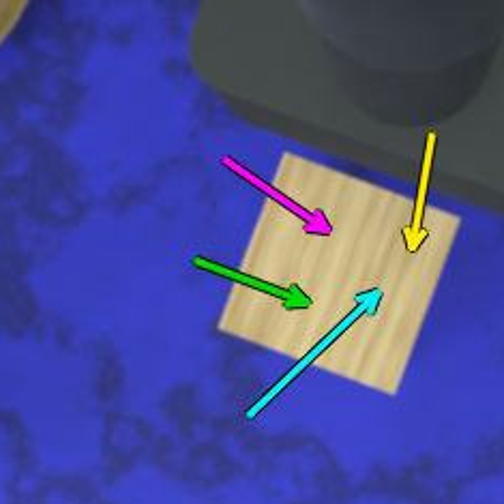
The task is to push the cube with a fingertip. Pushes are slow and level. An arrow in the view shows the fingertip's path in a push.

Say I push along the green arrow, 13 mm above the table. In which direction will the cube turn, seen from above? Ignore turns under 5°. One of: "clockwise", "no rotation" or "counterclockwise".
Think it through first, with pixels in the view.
The push goes from (197, 261) to (306, 302).
In the view, it goes mostly right.
The center of mass is at (346, 274).
The push's line passes below the center of mass.
Pushing right, below the center of mass, turns it counterclockwise.
Answer: counterclockwise
